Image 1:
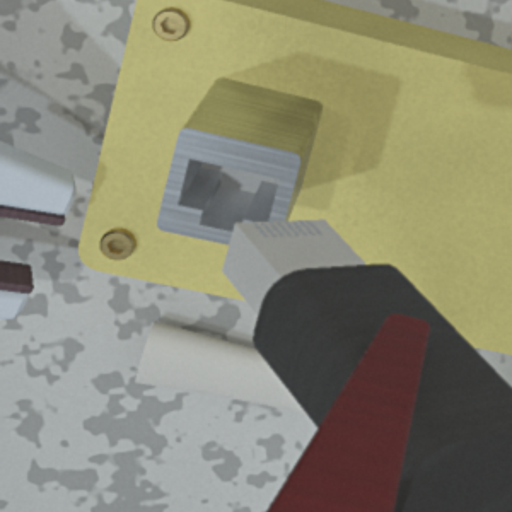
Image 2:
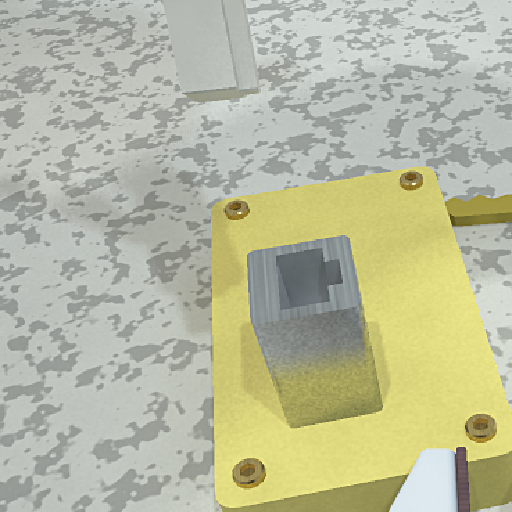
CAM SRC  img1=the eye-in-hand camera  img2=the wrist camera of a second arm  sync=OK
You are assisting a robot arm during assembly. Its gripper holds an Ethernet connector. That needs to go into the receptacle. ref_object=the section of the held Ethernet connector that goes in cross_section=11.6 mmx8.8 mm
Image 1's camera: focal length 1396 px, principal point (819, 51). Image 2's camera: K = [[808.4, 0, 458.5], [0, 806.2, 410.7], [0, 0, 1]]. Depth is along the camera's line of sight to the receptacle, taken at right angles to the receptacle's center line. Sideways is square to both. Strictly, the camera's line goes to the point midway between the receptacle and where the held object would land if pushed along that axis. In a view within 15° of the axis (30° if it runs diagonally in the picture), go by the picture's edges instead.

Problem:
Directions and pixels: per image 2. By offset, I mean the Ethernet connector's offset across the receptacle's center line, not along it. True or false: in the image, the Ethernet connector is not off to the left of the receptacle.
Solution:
False
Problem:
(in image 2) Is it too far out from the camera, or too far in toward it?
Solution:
Too far out from the camera, 9.3 mm.
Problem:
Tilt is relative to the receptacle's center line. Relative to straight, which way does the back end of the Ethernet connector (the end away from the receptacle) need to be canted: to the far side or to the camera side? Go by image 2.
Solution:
Camera side
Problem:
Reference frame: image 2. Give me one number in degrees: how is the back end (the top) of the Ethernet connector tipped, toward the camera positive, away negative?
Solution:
-33°
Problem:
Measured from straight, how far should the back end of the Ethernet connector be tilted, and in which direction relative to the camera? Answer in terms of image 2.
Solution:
33°, toward the camera
